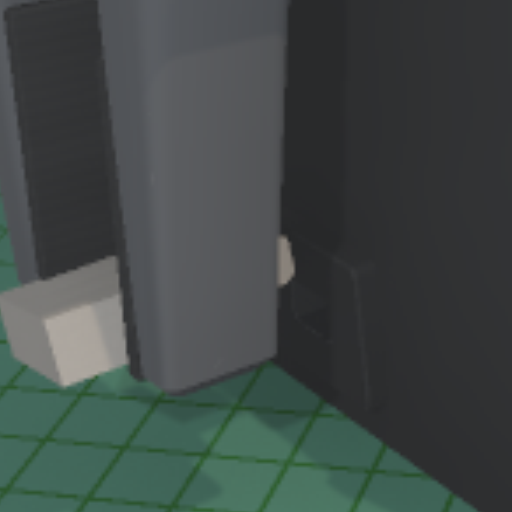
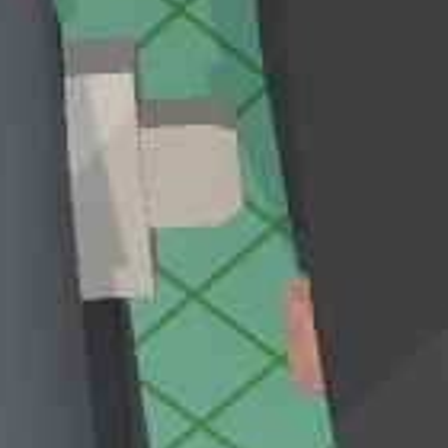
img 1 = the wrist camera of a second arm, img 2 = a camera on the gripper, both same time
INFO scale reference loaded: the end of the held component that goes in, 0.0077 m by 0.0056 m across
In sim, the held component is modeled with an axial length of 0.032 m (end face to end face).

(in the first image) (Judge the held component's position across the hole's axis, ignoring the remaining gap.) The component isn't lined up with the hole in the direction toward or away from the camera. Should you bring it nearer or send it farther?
Farther
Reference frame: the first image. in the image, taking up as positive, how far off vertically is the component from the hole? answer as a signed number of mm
+8 mm
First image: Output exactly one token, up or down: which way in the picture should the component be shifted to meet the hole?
down
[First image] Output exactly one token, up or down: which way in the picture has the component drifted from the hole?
up
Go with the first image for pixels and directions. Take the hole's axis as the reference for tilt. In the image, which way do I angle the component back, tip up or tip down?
Tip up
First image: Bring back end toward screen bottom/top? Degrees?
Toward screen bottom, 2°
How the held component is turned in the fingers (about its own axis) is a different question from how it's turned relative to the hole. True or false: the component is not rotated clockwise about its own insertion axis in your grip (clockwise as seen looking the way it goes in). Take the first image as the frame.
True
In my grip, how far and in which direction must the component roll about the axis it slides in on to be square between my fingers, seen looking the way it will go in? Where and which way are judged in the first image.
14° clockwise
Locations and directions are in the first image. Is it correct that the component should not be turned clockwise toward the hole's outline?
No
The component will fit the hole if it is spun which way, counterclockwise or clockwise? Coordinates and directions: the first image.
clockwise
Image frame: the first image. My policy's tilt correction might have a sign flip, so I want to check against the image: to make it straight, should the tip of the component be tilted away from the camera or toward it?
The tip should be tilted away from the camera.
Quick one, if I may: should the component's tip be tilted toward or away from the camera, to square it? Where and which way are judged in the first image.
Away
